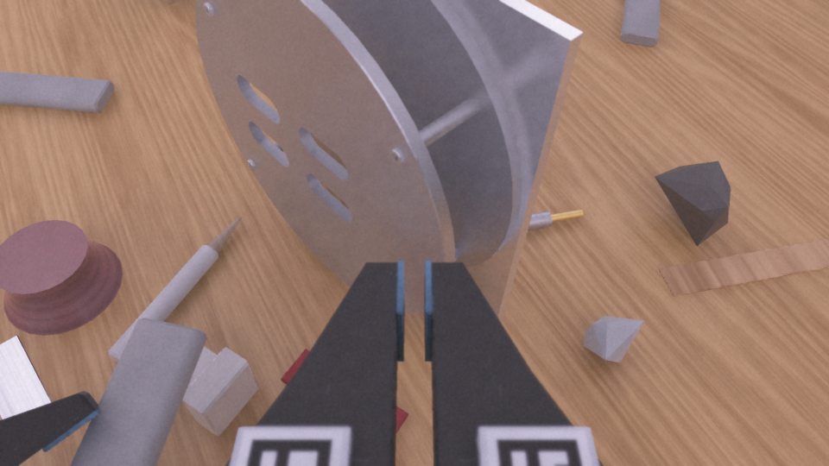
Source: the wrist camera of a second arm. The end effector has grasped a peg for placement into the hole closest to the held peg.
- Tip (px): (173, 326)
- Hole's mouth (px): (328, 197)
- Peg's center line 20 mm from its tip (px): (147, 386)
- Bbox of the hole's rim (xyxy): [306, 173, 351, 222]
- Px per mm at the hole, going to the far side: 1.0
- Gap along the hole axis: 70.3 mm
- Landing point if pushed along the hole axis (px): (342, 211)
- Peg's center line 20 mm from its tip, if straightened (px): (115, 366)
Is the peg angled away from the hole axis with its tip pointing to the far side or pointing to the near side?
Far side
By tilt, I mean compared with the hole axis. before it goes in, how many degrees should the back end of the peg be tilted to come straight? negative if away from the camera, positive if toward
-14°
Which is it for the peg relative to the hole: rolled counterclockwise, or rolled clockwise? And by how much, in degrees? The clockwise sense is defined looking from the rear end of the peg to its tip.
Clockwise, 2°
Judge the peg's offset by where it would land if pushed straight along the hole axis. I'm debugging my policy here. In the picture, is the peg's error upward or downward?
Downward
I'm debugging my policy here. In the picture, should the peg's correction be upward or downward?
Upward
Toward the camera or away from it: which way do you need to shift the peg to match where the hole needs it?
Away
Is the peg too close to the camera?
Yes.
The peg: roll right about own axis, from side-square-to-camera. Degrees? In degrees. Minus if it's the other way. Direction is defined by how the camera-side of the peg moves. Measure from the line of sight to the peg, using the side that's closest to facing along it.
-27
